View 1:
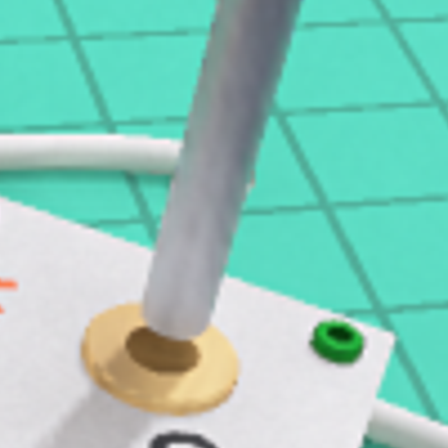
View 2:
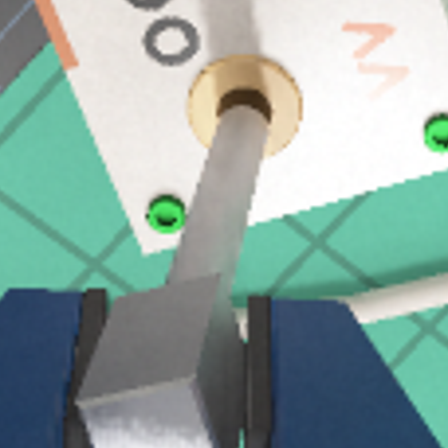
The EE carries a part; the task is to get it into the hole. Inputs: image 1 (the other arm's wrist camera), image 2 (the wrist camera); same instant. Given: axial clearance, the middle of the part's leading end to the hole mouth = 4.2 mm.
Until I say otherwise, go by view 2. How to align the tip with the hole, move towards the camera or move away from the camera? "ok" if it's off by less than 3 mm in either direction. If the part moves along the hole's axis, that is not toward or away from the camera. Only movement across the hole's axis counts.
ok

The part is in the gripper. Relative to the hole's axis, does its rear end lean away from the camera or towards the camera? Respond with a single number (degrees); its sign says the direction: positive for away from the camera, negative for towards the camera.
-5

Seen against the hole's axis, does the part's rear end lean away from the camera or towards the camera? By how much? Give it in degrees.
5 deg towards

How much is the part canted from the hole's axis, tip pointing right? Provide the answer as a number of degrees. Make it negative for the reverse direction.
4

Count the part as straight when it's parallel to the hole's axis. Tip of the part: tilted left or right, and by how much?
Right by 4°
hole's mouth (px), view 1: (163, 349)
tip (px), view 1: (175, 314)
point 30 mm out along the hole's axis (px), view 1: (230, 88)
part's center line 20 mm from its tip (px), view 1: (218, 154)
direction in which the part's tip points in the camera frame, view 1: [-0.26, 0.60, 0.76]
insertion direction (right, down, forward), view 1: [-0.26, 0.68, 0.69]
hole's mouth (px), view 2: (244, 111)
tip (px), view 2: (242, 130)
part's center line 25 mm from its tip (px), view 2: (219, 211)
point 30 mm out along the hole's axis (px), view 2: (230, 227)
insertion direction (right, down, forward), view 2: [0.04, -0.32, 0.95]
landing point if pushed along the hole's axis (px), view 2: (244, 116)
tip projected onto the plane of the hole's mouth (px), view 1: (166, 347)
